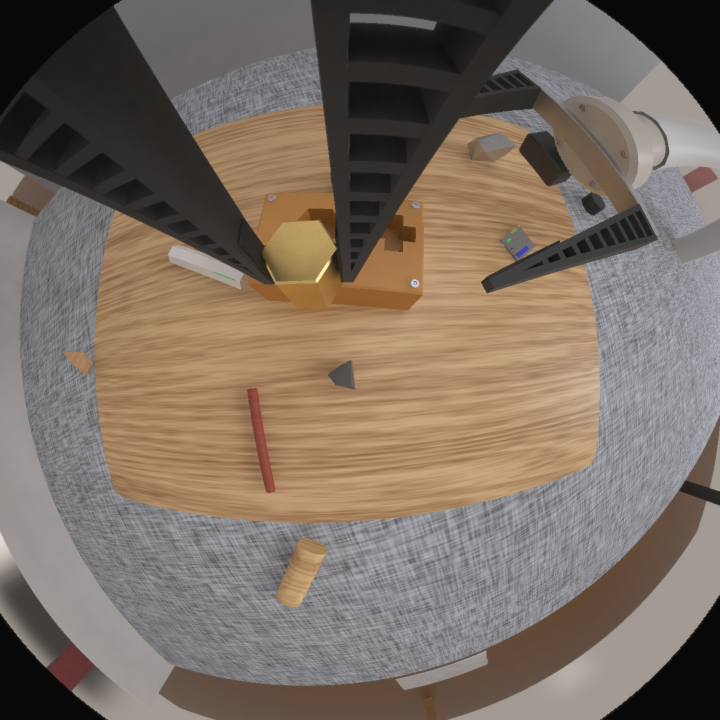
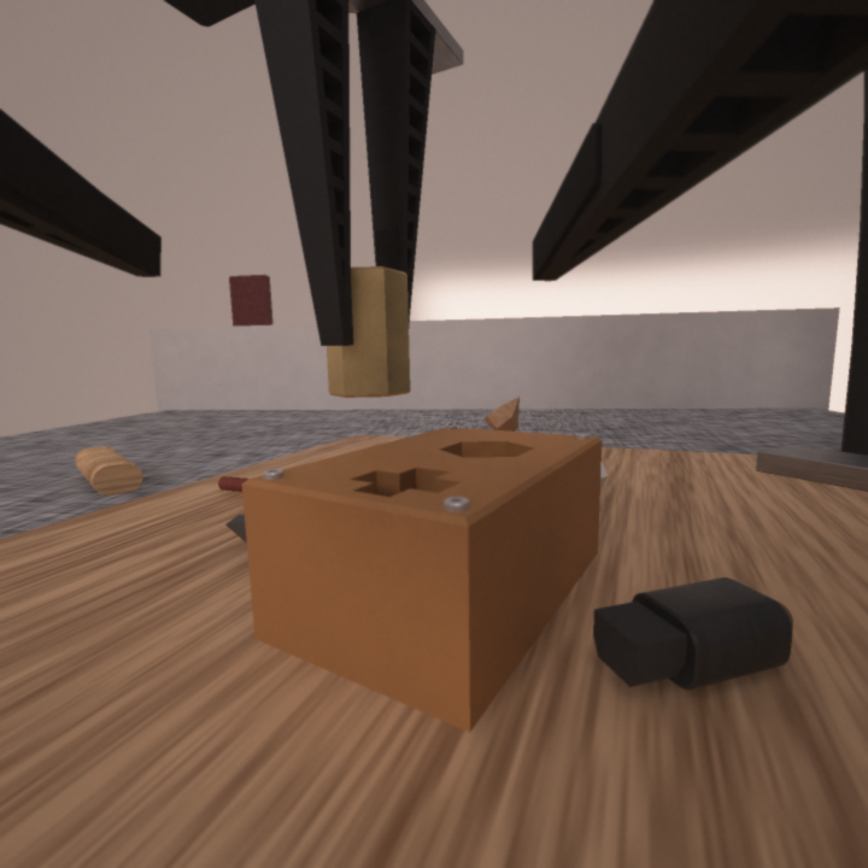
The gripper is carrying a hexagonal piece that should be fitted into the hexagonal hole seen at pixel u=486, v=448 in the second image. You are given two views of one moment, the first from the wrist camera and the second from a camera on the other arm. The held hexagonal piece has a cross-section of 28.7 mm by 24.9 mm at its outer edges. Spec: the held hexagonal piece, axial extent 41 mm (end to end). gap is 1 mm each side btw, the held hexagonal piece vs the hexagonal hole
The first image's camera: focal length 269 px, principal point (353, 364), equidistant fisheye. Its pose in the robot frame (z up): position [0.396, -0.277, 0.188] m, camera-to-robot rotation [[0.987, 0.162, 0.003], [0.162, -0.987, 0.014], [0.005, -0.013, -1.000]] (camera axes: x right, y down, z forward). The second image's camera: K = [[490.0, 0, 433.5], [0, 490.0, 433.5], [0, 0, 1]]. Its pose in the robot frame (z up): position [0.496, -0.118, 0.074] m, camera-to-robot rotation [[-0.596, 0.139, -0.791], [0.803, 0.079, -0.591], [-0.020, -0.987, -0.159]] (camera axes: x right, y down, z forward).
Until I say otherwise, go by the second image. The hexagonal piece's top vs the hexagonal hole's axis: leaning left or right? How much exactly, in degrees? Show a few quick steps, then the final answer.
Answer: Leading end at (369, 394)
30 mm back along its center line: (366, 307)
If it were straight, that would be at (366, 307)
The difference has a component of 0.0 px right
At about 2.91 px/mm, that's 0.0 / 2.91 = 0.0 mm
Its top leans asin(0.0 / 30) = 0° that way
Answer: 0 degrees
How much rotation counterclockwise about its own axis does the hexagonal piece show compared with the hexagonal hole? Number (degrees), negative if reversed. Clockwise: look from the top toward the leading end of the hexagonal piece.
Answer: 4
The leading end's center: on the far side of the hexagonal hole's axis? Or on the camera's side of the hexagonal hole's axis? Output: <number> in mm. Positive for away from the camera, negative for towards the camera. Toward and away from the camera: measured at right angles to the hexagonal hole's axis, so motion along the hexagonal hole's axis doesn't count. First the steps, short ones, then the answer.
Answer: The second image: leading end at (369, 394), hexagonal hole at (486, 448)
The first image: leading end at (314, 284), hexagonal hole at (317, 226)
Let g be the gap along the axis, d the offset away from the second image's camera, and s the offset to the right in the second image
s ≈ -38.9 mm
In the second image it looks 19.1 mm out along the axis: 0.98 g + 0.19 d + 0.02 s = 19.1
In the first image it looks -8.4 mm across the axis (right is positive): -0.97 d - 0.25 s = -8.4
Solving: g = 16.7 mm, d = 18.7 mm
Answer: 18.7
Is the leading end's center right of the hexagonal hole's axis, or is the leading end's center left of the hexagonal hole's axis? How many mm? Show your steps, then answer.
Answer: Leading end at (369, 394), hexagonal hole at (486, 448)
Gap along the axis ≈ 16.9 mm
Pushed straight in, it lands at (371, 441)
Its miss has a component of 114.2 px left
Scale that way ≈ 2.93 px/mm
Offset = 114.2 / 2.93 = 39.0 mm
Answer: 39.0 mm left
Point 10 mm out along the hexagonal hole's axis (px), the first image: (315, 218)
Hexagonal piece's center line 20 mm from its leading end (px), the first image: (307, 270)
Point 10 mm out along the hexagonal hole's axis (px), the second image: (486, 417)
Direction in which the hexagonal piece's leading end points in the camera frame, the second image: [0.02, 0.99, 0.16]
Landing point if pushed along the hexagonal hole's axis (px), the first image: (318, 294)
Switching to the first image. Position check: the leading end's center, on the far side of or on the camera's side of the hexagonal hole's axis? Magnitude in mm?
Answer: 41.7 mm to the camera's side
